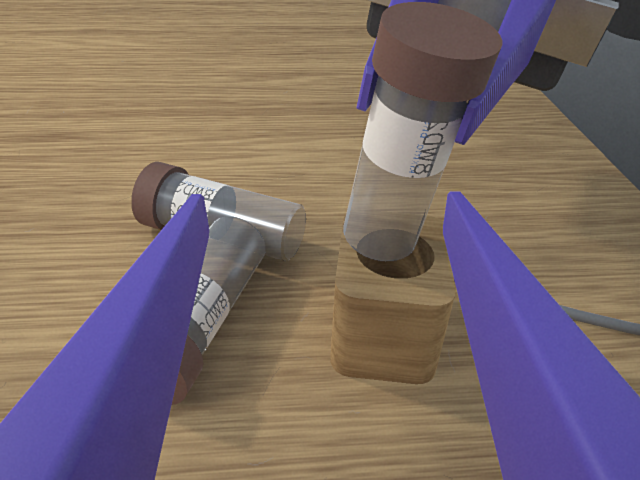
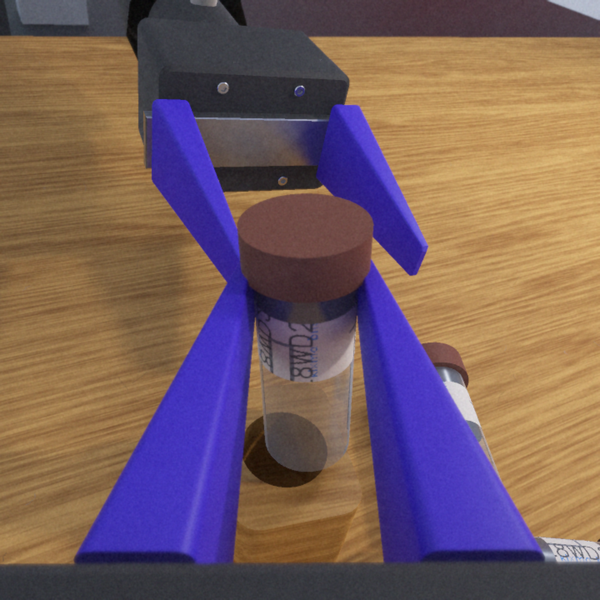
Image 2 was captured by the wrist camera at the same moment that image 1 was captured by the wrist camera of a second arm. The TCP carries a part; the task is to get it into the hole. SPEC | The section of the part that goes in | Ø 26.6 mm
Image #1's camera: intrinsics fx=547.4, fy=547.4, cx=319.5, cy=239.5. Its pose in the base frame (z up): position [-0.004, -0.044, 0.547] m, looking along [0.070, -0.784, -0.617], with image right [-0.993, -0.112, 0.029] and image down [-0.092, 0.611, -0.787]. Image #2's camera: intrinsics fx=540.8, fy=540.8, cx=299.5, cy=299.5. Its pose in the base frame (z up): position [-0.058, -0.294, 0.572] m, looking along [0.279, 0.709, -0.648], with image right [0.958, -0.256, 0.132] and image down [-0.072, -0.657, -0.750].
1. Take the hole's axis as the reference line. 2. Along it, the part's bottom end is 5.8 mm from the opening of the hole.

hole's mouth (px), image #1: [395, 252]
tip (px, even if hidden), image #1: [379, 235]
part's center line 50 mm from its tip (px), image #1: [415, 116]
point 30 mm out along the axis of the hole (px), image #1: [405, 181]
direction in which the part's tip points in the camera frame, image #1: [-0.13, 0.69, 0.71]
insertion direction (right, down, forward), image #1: [-0.03, 0.79, 0.62]
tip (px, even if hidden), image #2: [307, 438]
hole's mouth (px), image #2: [284, 447]
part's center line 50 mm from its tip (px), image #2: [305, 313]
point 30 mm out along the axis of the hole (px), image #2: [296, 387]
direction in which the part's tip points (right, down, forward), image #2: [0.01, 0.81, 0.59]
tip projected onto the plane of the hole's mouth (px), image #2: [304, 449]
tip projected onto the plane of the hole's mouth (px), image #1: [377, 248]
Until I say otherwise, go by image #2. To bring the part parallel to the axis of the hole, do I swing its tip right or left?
left
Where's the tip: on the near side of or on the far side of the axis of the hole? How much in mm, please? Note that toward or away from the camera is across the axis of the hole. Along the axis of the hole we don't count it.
far side, 1.2 mm
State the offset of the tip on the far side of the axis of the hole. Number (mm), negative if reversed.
1.2
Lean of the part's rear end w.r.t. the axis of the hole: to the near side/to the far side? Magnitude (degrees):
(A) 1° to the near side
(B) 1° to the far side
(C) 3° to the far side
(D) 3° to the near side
C
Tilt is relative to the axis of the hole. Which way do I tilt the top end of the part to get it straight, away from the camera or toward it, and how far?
Toward the camera, 3 degrees
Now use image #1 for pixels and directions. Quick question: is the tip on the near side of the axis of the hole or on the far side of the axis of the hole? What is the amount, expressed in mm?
far side, 1.2 mm
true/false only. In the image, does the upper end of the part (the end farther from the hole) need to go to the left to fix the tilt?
true
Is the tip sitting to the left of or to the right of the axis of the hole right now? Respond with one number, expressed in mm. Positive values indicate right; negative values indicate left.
-6.5
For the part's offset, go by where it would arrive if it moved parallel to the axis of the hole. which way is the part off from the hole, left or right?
left
